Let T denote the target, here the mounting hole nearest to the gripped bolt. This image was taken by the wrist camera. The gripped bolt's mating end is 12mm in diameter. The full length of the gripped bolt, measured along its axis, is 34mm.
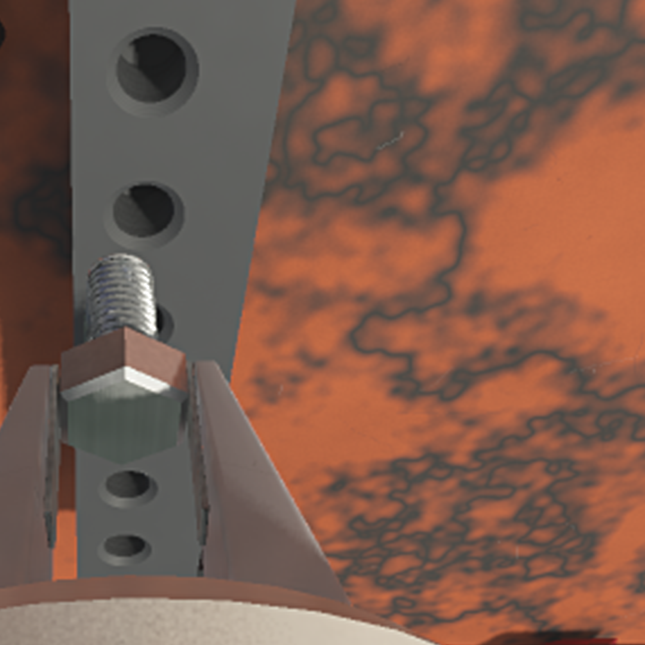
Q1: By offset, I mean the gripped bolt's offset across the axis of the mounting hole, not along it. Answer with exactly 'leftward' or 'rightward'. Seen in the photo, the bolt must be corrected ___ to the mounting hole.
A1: rightward

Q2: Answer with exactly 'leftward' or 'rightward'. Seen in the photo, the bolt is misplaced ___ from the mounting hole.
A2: leftward

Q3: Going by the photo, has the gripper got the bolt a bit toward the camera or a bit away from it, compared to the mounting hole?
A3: A bit toward the camera, 4.5 mm.

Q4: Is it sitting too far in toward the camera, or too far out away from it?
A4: Too far in toward the camera
